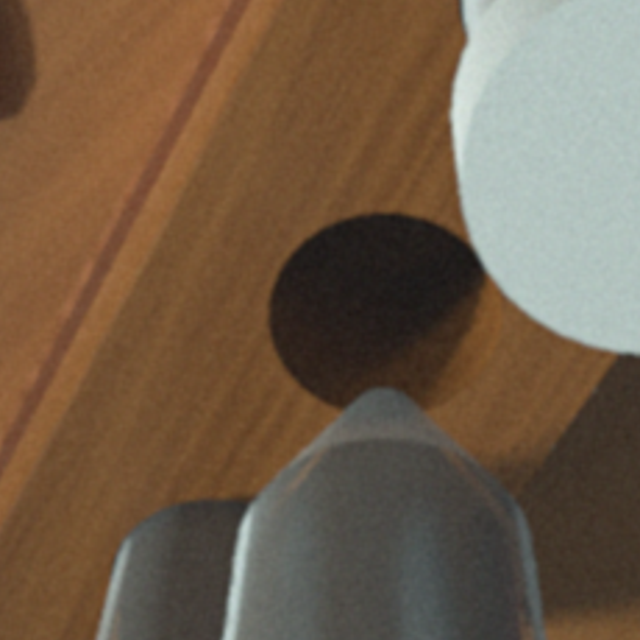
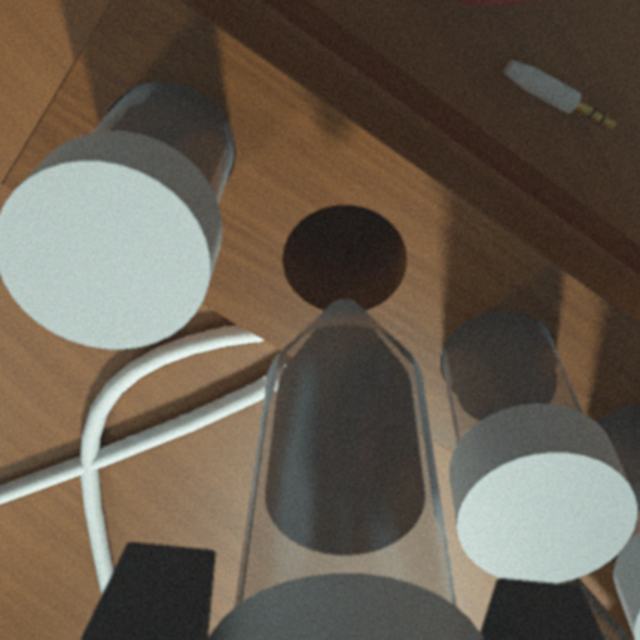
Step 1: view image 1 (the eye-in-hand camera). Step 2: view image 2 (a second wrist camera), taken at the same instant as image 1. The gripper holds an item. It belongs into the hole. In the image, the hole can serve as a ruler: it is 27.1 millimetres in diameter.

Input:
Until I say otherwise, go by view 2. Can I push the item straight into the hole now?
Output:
Yes. It's lined up and straight, so slide it straight in.
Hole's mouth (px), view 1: (384, 318)
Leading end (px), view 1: (383, 415)
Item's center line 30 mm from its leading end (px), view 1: (385, 611)
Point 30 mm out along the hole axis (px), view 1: (385, 470)
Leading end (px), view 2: (344, 313)
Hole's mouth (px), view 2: (344, 261)
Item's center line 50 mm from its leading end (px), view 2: (345, 516)
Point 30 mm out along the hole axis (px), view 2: (344, 341)
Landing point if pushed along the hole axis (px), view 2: (344, 261)
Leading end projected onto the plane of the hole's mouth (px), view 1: (383, 318)
